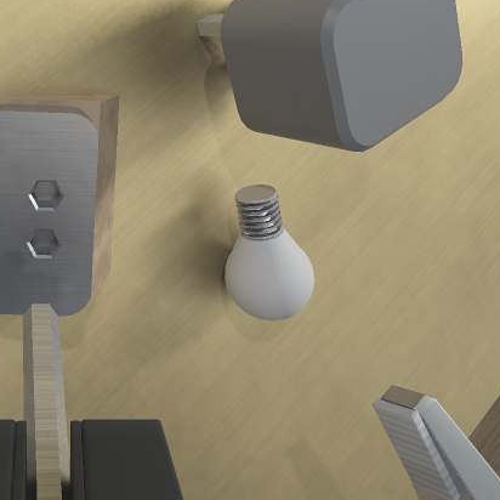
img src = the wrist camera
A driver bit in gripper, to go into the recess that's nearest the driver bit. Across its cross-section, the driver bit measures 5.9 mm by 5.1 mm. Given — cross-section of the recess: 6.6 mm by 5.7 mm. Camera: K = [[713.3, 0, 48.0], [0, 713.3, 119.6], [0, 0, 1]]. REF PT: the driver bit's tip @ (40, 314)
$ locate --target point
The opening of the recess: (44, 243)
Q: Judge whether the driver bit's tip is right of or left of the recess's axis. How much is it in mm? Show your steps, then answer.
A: Tip at (40, 314), recess at (44, 243)
Gap along the axis ≈ 39.5 mm
Pushed straight in, it lands at (40, 242)
Its miss has a component of 4.0 px left
Scale that way ≈ 4.52 px/mm
Offset = 4.0 / 4.52 = 0.9 mm
=> left, 0.9 mm

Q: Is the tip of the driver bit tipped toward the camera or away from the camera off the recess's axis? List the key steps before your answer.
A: If it were straight, the driver bit would be seen about 23° from end-on
It's seen about 40° from end-on
Its rear end leans 40 - 23 = 17° away from the camera, so its tip points toward the camera
=> toward
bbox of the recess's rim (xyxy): [30, 230, 58, 256]
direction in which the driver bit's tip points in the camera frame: [-0.04, -0.42, 0.91]
